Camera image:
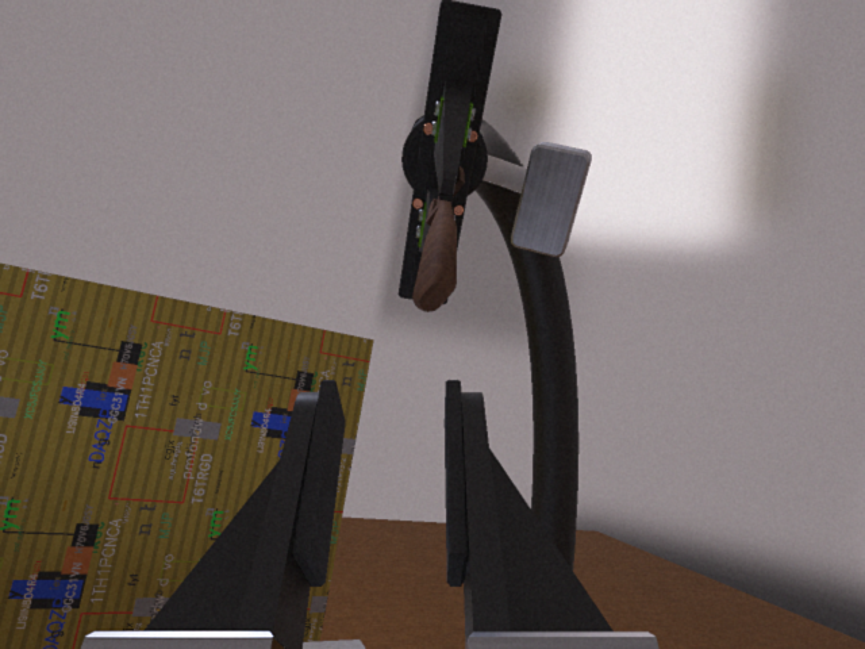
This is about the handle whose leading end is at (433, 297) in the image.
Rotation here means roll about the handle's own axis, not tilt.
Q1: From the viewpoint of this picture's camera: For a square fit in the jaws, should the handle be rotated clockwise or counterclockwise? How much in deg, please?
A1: Counterclockwise, 29°
